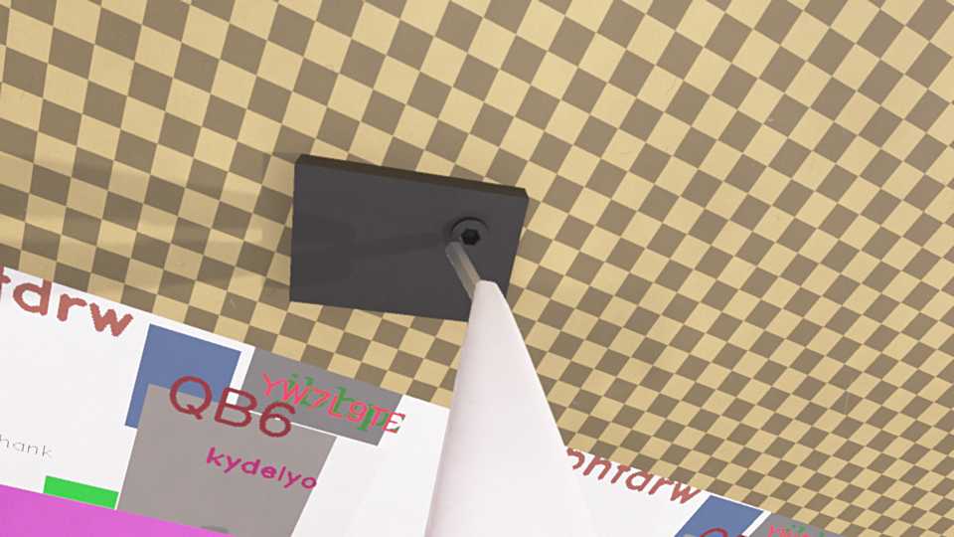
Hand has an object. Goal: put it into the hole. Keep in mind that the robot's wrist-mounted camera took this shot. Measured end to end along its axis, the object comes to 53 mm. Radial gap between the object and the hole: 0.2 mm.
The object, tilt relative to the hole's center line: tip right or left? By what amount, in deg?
left, 15°

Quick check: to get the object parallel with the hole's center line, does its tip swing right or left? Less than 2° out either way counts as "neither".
right

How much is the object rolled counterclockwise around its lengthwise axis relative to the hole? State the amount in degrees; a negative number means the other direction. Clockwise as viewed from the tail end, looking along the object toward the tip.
-1

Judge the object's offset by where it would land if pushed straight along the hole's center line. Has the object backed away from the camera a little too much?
Yes

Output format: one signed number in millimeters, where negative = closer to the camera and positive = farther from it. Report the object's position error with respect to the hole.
1.3

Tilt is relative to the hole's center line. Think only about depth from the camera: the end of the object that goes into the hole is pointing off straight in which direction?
Toward the camera

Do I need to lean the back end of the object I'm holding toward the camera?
Yes.

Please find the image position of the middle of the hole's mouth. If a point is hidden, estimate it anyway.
x=470, y=237

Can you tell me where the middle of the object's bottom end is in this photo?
x=453, y=248

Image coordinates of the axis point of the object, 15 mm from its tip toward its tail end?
x=468, y=276

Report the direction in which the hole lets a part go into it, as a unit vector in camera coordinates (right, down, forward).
[-0.07, -0.46, 0.88]

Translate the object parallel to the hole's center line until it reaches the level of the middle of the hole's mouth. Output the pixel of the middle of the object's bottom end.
x=452, y=243

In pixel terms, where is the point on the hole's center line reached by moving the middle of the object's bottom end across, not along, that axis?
x=470, y=242

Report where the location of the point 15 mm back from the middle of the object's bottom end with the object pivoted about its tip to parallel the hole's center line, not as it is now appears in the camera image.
x=454, y=270
